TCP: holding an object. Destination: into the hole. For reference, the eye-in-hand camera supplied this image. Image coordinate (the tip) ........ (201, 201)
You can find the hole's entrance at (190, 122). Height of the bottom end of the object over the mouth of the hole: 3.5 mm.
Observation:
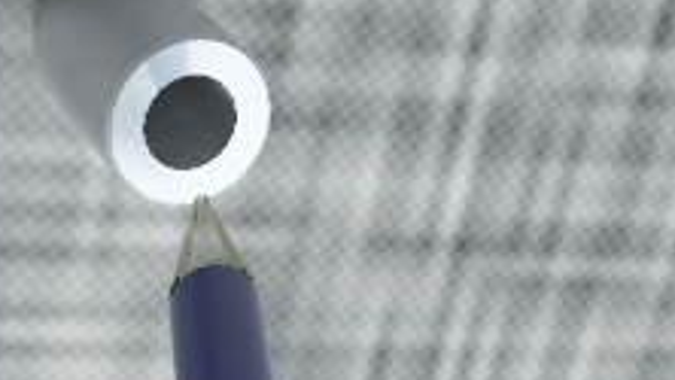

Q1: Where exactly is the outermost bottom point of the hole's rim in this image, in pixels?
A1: (189, 169)
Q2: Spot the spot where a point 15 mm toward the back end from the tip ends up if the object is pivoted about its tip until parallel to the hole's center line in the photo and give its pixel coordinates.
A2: (274, 280)
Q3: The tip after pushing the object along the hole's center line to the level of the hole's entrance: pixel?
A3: (185, 184)
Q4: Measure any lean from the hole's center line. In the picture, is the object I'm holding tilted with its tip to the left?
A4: No
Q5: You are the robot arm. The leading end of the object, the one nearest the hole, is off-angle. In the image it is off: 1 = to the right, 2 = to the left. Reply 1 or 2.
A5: 1
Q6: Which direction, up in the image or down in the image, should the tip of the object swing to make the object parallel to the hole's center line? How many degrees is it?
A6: 1° down
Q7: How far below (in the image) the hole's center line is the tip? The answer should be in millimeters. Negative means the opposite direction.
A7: 5.1
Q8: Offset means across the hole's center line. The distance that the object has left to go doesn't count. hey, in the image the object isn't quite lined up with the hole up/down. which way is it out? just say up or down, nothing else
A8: down
